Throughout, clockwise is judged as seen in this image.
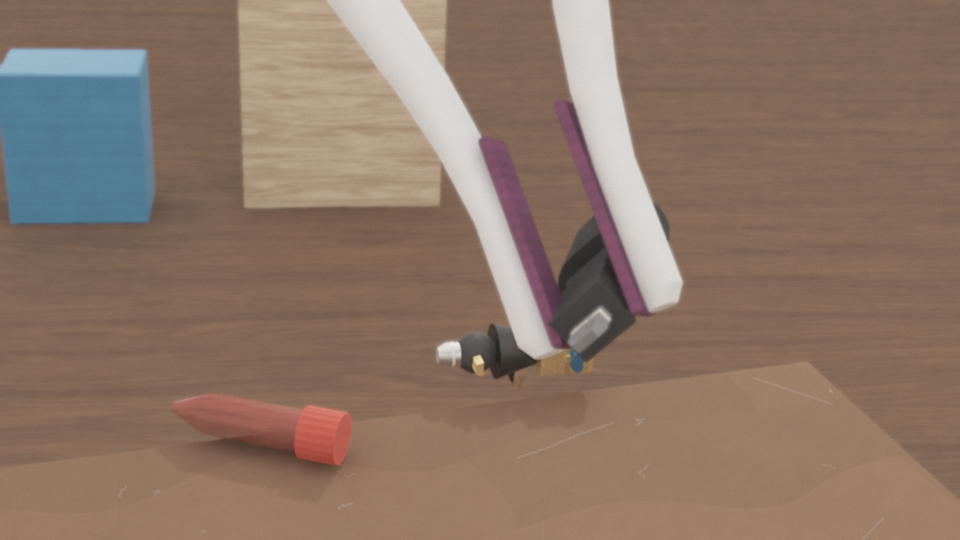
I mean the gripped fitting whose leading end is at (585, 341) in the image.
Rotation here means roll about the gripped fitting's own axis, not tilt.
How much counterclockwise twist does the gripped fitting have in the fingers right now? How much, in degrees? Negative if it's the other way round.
17
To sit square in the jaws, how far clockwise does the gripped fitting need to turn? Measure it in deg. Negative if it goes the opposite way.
17
